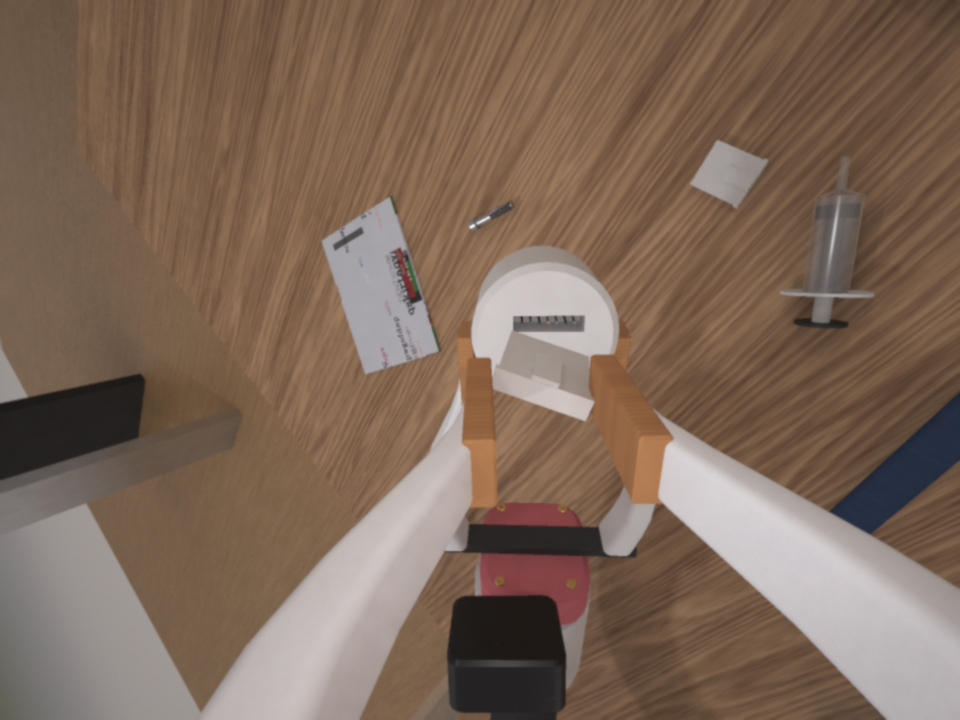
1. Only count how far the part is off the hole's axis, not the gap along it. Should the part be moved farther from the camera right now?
No

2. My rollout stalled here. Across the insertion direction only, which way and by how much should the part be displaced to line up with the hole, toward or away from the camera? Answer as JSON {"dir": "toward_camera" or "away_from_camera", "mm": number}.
{"dir": "toward_camera", "mm": 1}

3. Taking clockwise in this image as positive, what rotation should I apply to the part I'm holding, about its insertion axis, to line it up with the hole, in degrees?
-17.6°

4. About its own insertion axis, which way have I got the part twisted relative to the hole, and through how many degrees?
Clockwise, through 17.6 degrees.

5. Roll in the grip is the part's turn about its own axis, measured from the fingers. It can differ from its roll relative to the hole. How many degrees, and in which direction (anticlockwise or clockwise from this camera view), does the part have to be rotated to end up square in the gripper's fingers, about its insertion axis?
17.5°, anticlockwise

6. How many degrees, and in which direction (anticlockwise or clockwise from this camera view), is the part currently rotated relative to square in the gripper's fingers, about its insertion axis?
17.5°, clockwise

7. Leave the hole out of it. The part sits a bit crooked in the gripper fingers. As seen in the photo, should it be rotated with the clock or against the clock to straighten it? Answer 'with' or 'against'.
against

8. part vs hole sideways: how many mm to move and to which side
2 mm, right

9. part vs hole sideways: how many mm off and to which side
2 mm, left

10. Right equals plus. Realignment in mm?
2 mm

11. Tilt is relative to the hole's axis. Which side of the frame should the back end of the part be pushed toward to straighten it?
Right
